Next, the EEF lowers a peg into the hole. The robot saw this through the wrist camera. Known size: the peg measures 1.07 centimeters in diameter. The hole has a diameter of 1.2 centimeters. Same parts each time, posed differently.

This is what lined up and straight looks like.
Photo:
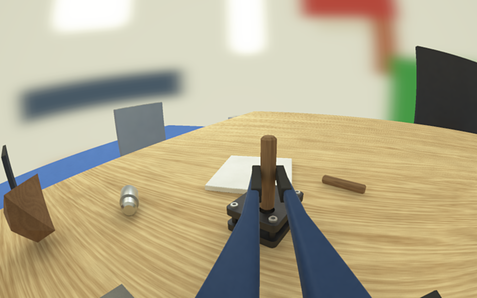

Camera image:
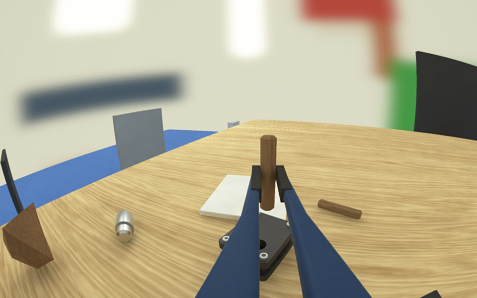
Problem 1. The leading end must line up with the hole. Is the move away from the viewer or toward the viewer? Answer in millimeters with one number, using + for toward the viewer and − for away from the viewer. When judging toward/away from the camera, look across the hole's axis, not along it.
11.3

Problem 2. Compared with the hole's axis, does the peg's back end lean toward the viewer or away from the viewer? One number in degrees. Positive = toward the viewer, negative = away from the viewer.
-2

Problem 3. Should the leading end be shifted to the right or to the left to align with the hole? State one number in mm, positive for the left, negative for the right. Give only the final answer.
5.3

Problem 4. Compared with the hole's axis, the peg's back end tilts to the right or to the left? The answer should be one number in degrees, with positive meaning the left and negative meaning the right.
0
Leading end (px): (267, 208)

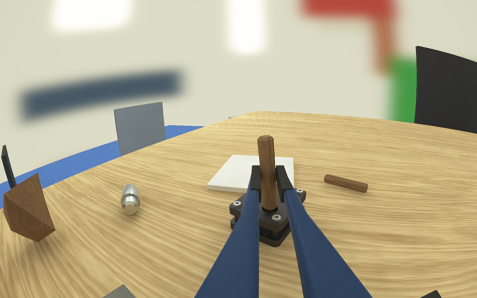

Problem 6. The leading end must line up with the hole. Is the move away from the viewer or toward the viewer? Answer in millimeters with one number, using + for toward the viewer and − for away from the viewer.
0.4

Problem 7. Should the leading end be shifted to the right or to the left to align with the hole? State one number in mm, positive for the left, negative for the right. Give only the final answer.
0.2

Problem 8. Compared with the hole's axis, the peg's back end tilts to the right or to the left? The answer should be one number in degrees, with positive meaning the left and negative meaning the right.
5
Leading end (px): (270, 207)

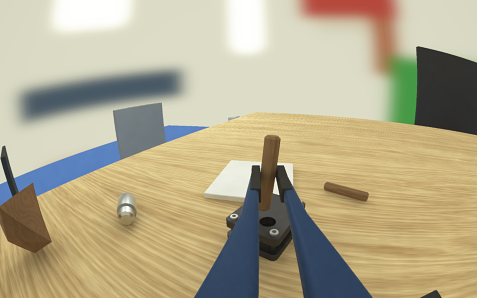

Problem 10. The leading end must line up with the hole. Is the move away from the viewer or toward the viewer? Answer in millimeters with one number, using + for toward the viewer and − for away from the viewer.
6.3

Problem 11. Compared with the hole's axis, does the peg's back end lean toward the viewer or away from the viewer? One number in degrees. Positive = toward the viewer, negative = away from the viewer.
-4

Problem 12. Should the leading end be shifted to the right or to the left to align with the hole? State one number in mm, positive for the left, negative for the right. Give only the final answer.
-3.9

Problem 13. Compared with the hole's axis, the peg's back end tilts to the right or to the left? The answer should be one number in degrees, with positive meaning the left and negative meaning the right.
-6
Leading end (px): (262, 208)

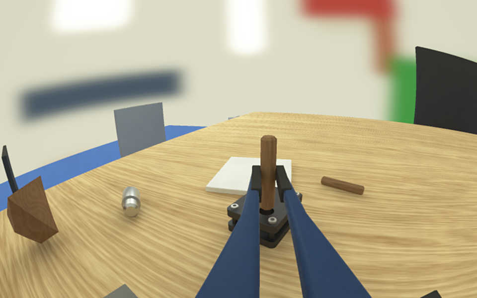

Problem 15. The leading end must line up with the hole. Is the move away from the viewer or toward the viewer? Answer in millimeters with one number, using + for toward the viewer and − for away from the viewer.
-2.6

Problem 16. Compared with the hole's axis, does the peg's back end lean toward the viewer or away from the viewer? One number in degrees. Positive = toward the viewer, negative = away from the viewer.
0

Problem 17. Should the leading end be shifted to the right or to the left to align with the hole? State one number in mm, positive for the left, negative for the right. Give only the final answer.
0.3

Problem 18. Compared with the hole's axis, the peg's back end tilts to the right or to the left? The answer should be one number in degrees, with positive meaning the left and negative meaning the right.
0
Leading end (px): (266, 207)

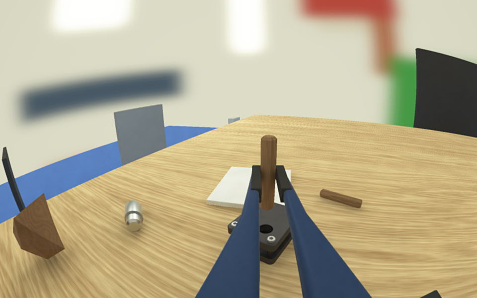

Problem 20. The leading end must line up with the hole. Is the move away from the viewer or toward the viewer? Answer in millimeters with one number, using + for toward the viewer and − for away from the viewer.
0.1

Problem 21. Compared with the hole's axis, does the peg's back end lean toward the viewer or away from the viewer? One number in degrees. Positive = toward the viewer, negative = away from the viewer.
0

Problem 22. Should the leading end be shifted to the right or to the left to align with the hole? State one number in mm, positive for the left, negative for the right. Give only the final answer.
0.0

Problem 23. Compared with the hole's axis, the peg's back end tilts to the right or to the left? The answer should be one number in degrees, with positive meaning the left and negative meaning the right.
0
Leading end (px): (266, 207)

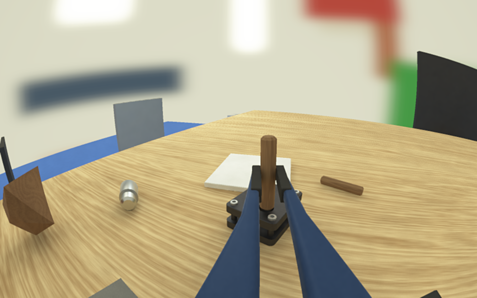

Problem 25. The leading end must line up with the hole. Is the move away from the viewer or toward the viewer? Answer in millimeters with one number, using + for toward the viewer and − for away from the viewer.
-2.4

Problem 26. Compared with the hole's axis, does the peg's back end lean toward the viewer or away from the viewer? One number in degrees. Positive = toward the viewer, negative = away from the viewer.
0

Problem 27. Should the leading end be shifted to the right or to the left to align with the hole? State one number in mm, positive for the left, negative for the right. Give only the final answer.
0.6

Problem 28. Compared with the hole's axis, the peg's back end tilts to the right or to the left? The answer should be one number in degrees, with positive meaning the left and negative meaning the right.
2
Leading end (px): (266, 207)

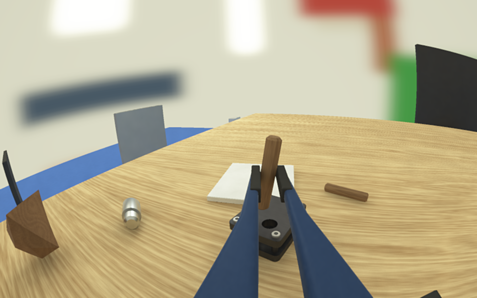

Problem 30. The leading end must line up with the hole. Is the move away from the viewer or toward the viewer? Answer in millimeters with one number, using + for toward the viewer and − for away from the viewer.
5.1

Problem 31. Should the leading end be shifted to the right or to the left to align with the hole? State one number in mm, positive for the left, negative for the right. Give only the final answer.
-6.3

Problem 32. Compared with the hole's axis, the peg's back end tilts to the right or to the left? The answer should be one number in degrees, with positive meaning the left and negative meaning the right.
-9
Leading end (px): (261, 207)
